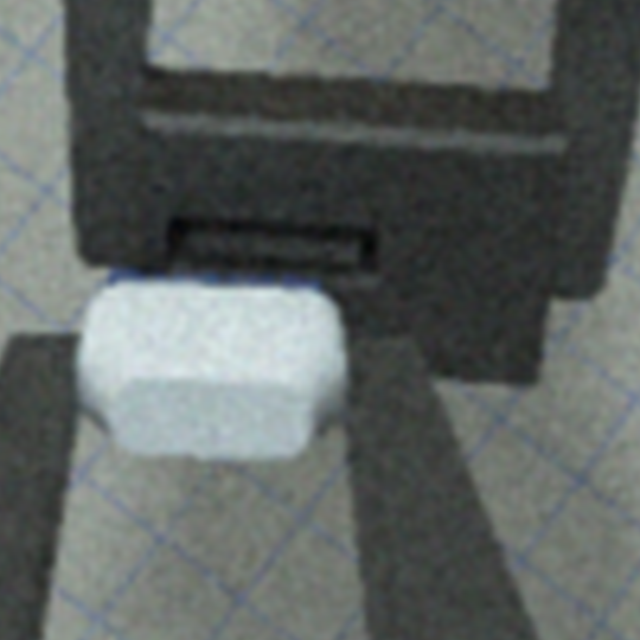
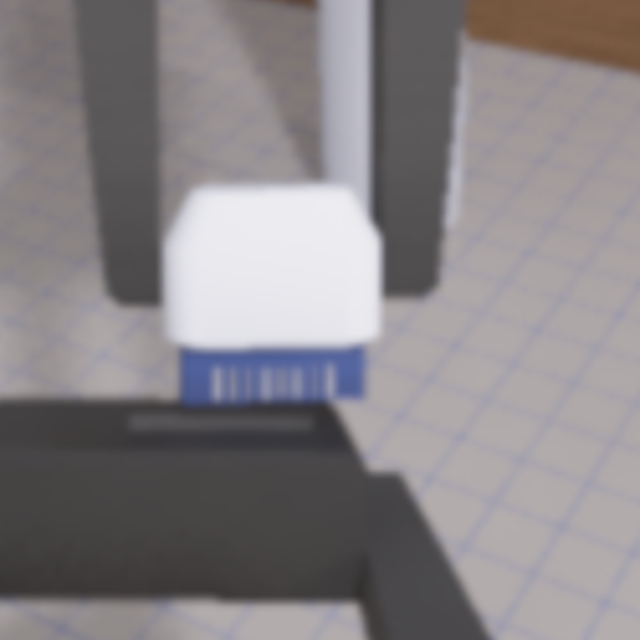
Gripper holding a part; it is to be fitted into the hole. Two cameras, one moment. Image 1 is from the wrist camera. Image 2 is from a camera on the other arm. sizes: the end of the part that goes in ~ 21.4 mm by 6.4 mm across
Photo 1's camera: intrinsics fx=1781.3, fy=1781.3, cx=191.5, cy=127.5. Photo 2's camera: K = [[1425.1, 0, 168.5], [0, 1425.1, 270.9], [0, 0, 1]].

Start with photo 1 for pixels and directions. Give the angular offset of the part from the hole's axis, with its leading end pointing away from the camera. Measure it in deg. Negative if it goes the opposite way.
+1.8
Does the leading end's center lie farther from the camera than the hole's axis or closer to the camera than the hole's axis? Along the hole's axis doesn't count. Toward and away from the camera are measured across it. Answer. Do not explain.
Farther
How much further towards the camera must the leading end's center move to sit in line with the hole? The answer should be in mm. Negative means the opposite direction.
+5
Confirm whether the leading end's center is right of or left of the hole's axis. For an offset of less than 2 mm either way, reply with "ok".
Left
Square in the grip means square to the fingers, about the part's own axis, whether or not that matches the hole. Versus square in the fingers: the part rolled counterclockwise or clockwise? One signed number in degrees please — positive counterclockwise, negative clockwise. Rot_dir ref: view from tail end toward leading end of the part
-1.4
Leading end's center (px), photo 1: (213, 304)
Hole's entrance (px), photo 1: (273, 251)
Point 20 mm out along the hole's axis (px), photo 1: (271, 343)
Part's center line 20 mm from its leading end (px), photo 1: (211, 397)
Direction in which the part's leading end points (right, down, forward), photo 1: [0.02, -0.32, 0.95]
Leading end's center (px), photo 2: (271, 395)
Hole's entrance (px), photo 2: (223, 423)
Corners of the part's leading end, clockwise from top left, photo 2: (179, 390), (359, 386), (367, 400), (180, 404)
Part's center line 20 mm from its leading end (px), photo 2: (270, 224)
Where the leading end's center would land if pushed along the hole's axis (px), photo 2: (271, 413)
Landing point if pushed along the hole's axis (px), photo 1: (214, 295)
